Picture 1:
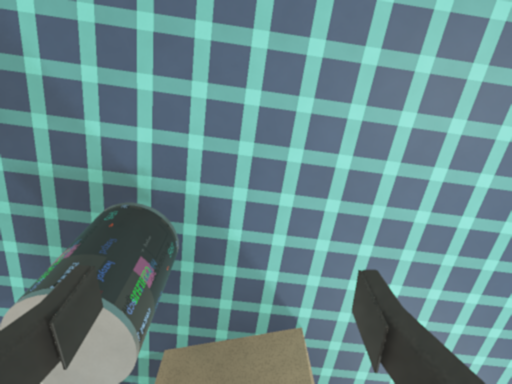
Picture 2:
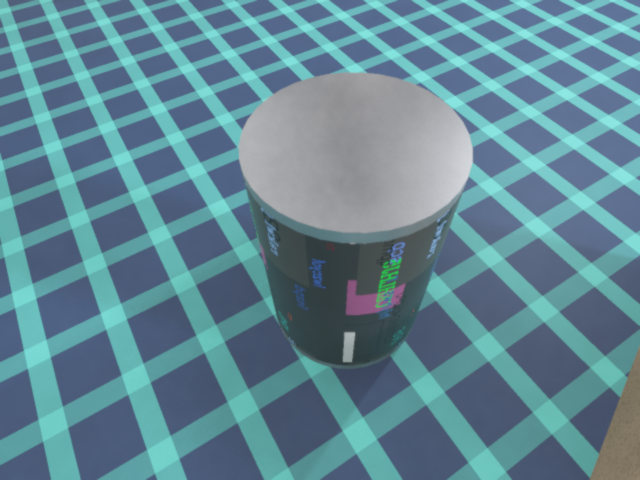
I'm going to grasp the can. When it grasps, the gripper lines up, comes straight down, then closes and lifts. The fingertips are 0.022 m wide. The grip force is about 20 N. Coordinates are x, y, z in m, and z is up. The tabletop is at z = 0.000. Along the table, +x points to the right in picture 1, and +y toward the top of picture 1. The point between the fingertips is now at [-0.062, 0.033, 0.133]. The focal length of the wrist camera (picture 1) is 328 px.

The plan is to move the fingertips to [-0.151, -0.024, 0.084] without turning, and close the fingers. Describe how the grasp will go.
It's held firmly, and lifts cleanly.

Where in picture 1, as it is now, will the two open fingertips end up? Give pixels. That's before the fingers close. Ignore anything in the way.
[8, 307] and [180, 309]

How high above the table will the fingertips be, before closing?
0.084 m
